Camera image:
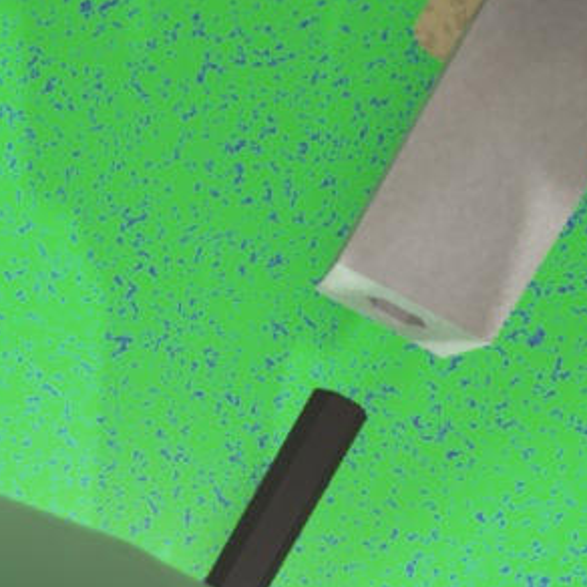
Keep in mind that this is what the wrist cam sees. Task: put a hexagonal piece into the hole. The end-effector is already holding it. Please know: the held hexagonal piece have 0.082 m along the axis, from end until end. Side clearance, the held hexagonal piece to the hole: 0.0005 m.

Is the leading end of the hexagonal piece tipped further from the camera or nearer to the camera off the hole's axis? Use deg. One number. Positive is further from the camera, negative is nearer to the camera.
6
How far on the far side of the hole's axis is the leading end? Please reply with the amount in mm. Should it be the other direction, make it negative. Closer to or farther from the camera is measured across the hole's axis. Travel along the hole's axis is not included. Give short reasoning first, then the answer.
Leading end at (342, 400), hole at (394, 314)
Gap along the axis ≈ 12.8 mm
Pushed straight in, it lands at (392, 315)
Its miss has a component of 2.2 px further from the camera
Scale that way ≈ 1.75 px/mm
Offset = 2.2 / 1.75 = 1.3 mm
=> 1.3
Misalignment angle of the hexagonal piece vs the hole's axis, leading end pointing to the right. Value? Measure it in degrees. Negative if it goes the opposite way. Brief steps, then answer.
Leading end at (342, 400)
20 mm back along its center line: (269, 527)
If it were straight, that would be at (268, 525)
The difference has a component of 1.8 px to the right
At about 7.19 px/mm, that's 1.8 / 7.19 = 0.3 mm
Its rear end leans asin(0.3 / 20) = 1° that way, so its leading end points to the left
=> -1
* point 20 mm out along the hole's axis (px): (316, 446)
